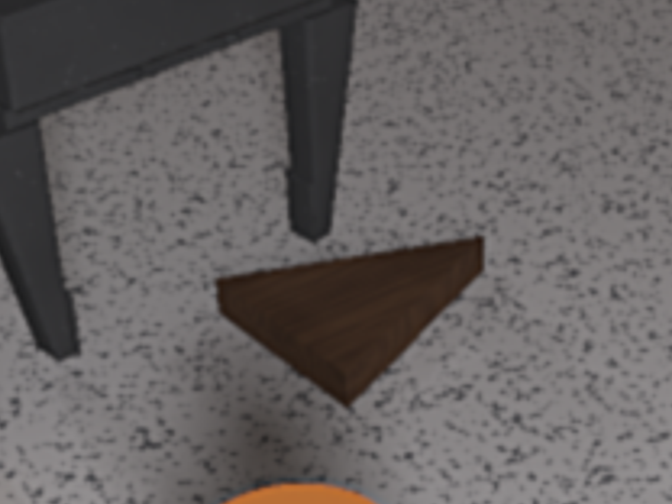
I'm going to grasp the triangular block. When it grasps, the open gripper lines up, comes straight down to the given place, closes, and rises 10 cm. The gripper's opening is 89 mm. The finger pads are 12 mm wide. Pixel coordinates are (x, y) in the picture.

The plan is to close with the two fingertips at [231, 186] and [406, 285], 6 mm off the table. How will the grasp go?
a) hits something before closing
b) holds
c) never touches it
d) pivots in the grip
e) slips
a
